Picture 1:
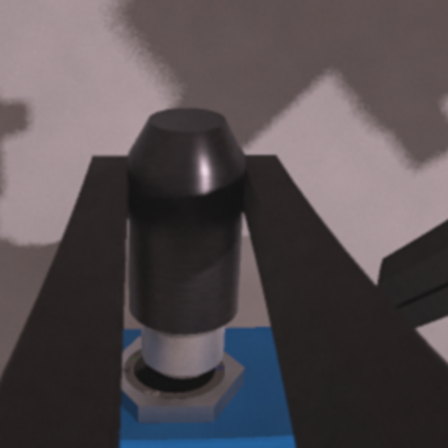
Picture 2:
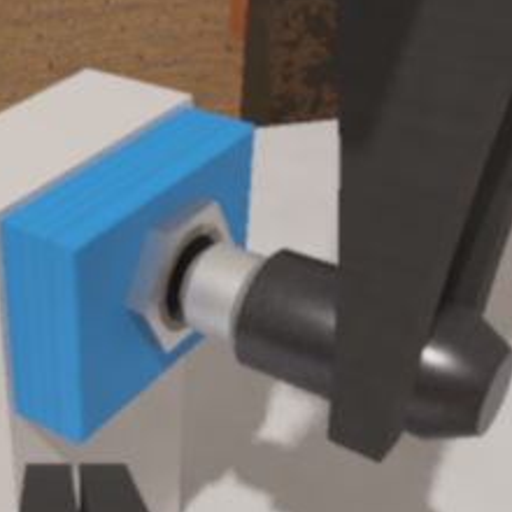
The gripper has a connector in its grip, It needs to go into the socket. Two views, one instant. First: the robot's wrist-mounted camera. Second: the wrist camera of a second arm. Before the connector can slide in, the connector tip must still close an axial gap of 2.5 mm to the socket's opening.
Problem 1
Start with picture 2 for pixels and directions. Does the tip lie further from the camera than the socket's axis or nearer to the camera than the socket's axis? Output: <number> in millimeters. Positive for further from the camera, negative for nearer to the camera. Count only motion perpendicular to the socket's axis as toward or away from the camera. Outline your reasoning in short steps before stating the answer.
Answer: Picture 2: tip at (198,282), socket at (191,278)
Picture 1: tip at (182,362), socket at (174,369)
Let g be the gap along the axis, d the offset away from picture 2's camera, and s the offset downward in picture 2
s ≈ 0.2 mm
In picture 2 it looks 1.5 mm out along the axis: 0.89 g + 0.45 d = 1.5
In picture 1 it looks 1.6 mm across the axis (right is positive): -0.82 d + 0.57 s = 1.6
Solving: g = 2.6 mm, d = -1.8 mm
Final answer: -1.8
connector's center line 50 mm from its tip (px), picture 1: (186,136)
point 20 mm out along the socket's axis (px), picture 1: (176,288)
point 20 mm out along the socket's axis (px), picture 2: (289,314)
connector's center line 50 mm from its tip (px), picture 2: (475,385)
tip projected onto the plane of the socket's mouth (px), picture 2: (186,277)
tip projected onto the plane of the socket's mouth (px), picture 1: (181,371)
